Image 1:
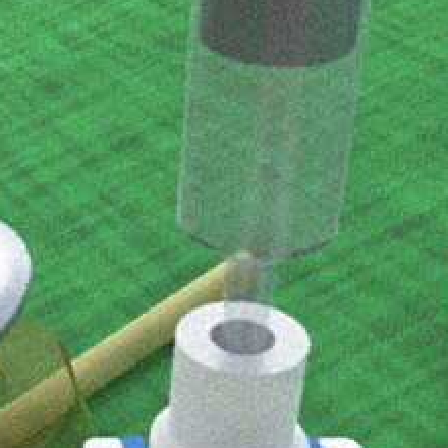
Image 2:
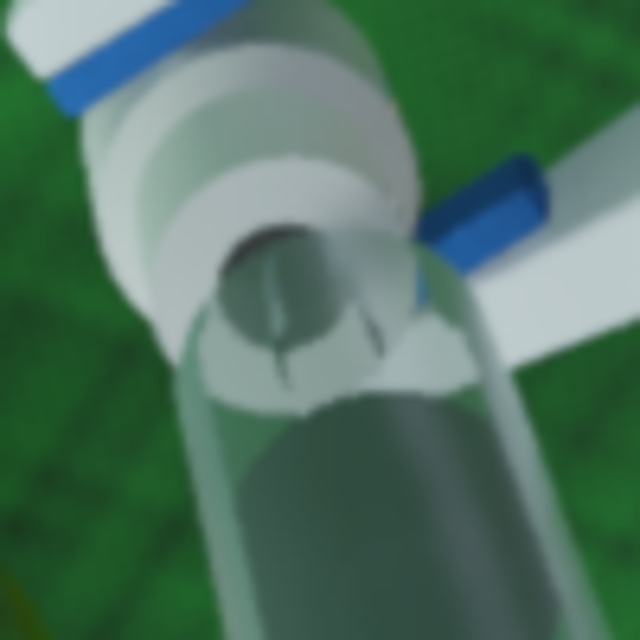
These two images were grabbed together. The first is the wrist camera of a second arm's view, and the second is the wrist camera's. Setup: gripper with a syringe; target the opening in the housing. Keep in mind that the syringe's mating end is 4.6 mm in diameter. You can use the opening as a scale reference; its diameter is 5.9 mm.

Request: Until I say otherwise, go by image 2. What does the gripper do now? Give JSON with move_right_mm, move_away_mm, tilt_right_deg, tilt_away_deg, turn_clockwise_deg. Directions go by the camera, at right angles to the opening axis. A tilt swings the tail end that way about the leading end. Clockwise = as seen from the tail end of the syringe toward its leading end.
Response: {"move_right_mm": -1.1, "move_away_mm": 0.3, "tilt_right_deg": 0, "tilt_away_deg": -1, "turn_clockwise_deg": 0}
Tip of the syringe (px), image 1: (243,342)
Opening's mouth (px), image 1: (242,336)
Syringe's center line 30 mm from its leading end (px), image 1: (279,10)
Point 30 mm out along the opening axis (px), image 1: (284,8)
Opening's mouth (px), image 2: (283,287)
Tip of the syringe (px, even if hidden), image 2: (306,275)
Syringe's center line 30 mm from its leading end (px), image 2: (389,557)
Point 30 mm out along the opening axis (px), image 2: (363,557)
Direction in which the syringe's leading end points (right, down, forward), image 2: [-0.02, -0.49, 0.87]
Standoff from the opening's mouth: 0.2 mm
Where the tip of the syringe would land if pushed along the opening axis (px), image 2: (305,273)
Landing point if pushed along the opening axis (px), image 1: (243,343)
